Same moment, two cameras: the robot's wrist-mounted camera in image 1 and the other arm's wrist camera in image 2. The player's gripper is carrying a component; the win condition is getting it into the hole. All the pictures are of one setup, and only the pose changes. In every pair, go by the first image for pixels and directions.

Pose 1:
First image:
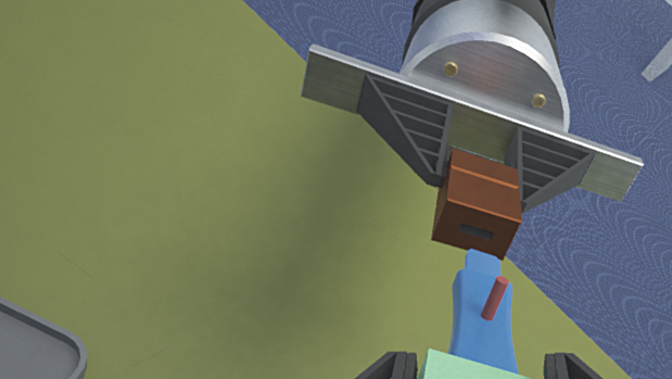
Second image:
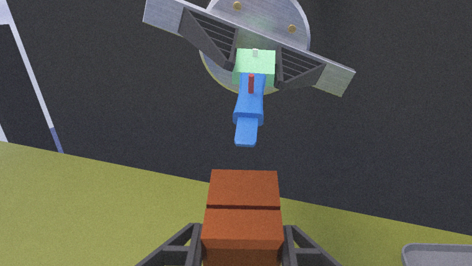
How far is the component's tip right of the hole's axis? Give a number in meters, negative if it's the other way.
0.0019
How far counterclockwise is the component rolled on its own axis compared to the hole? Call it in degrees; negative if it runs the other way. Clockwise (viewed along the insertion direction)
0
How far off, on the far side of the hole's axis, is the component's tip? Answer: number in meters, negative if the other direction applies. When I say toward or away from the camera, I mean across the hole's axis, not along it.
-0.0052
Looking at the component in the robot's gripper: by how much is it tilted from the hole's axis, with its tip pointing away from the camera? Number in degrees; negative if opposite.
11
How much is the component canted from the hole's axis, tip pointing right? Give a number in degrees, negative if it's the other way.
0
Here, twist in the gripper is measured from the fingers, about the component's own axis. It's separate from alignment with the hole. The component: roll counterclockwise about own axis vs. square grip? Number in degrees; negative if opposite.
-19

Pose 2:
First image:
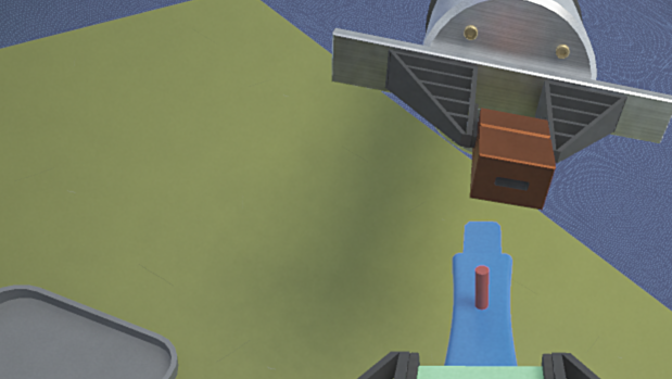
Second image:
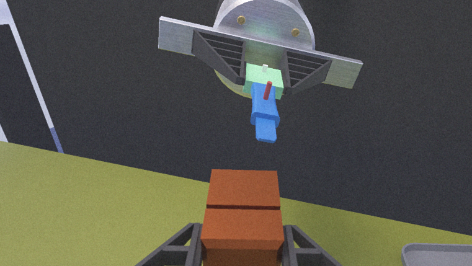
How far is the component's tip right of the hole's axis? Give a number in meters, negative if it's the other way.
-0.0078
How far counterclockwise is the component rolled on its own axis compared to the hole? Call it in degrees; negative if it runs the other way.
10
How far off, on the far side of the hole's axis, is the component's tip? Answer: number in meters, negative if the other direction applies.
-0.0047
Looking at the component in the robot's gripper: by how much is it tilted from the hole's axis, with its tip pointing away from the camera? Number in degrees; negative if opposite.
2
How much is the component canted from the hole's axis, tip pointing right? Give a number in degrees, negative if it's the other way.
0
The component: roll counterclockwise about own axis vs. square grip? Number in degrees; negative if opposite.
0

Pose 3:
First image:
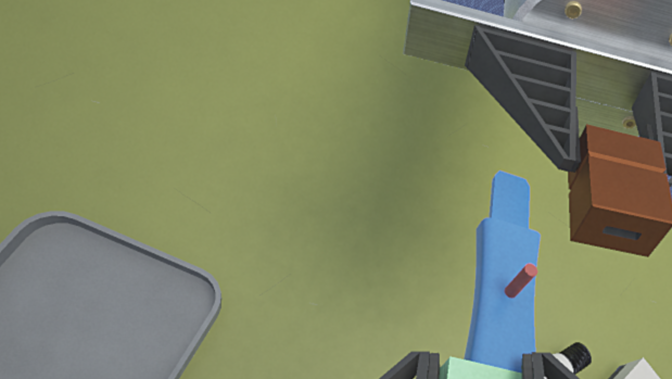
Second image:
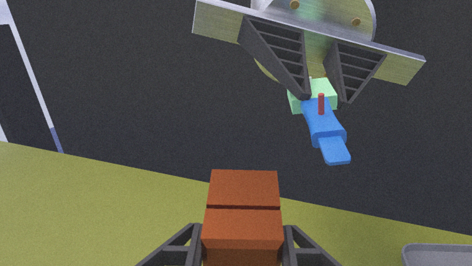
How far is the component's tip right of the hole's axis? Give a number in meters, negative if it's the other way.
-0.0253
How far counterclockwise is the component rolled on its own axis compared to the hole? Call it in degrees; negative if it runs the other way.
-9
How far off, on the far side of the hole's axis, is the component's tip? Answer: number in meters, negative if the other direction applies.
-0.0218
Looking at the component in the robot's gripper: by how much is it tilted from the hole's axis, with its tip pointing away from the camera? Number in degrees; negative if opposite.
-2
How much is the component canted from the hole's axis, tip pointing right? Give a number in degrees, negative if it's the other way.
1
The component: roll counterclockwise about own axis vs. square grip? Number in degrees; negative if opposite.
-22

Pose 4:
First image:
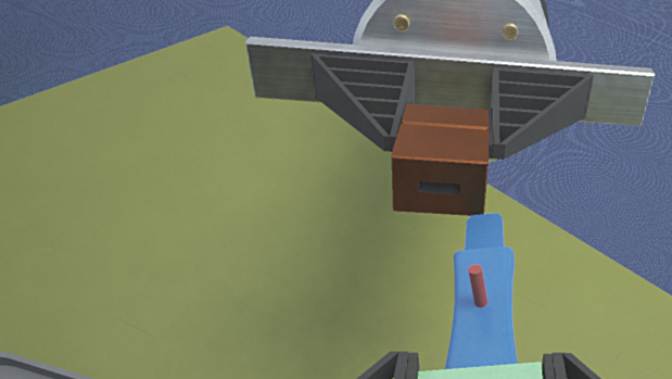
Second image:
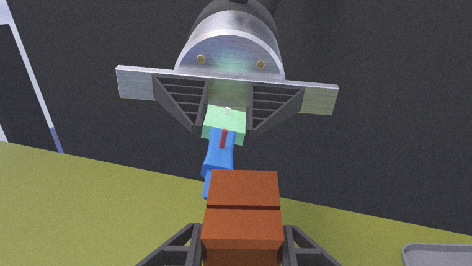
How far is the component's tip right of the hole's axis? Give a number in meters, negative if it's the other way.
0.0111
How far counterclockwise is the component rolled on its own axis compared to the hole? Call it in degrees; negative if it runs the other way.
11
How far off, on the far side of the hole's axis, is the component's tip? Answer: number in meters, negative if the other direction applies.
0.0068
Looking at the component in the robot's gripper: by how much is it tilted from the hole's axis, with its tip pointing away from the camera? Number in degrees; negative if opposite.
-3
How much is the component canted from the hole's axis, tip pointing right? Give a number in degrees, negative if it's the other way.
0
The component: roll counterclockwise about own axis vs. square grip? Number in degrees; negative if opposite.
8

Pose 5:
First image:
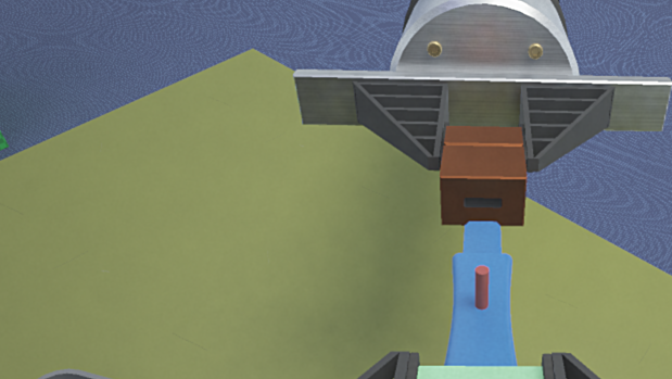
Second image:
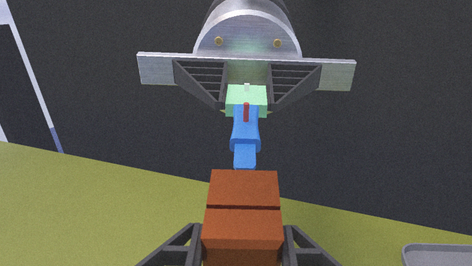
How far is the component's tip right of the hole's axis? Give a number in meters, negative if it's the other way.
0.0000
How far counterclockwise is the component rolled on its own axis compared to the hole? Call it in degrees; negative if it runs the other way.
0
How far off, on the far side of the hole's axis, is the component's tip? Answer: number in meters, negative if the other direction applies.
0.0000
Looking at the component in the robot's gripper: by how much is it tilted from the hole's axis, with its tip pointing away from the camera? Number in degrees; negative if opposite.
0
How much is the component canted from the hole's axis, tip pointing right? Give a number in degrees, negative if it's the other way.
0
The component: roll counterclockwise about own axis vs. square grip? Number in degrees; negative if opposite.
0
